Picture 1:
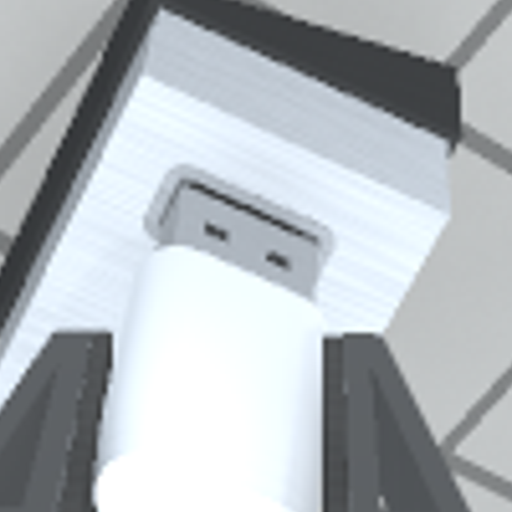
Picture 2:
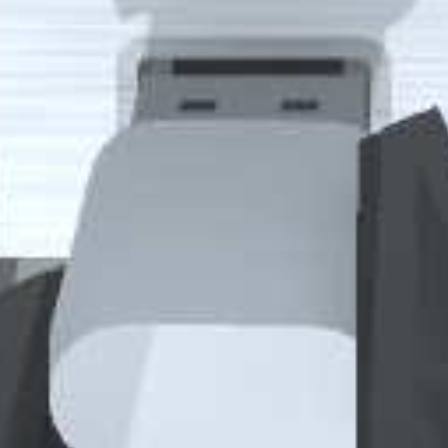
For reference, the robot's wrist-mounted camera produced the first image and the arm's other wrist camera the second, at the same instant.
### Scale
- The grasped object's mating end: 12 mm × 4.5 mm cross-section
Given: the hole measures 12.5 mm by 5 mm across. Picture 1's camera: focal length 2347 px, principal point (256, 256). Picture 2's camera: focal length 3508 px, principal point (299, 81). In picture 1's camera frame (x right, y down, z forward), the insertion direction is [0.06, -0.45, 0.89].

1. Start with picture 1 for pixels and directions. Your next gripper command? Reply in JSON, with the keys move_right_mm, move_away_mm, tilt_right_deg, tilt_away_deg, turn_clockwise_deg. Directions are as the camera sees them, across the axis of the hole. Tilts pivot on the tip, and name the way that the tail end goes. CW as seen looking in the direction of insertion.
{"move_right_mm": -0.1, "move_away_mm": 0.2, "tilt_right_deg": 0, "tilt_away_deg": 0, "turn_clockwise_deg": 0}
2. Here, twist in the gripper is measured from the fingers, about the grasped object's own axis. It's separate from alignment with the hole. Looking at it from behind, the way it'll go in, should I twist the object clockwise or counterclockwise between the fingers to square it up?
counterclockwise
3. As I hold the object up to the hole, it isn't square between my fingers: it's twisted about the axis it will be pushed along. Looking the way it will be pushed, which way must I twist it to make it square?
Counterclockwise
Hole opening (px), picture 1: (239, 232)
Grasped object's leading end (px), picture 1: (239, 236)
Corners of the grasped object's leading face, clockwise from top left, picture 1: (182, 183), (320, 244), (295, 289), (159, 229)
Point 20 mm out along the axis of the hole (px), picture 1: (222, 353)
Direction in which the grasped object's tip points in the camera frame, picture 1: [0.05, -0.45, 0.89]
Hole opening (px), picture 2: (253, 102)
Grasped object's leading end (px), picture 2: (253, 114)
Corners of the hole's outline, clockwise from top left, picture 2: (137, 57), (370, 58), (369, 147), (138, 146)
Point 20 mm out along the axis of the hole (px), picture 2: (241, 226)
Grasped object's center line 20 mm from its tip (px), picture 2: (238, 238)
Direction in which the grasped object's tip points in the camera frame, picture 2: [0.02, -0.29, 0.96]
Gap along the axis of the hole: 1.3 mm
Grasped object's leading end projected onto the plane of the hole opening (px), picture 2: (253, 107)
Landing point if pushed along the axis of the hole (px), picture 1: (240, 229)
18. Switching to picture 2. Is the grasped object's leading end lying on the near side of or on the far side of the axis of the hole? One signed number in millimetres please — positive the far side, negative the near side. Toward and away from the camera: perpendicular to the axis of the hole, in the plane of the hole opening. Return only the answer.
0.3
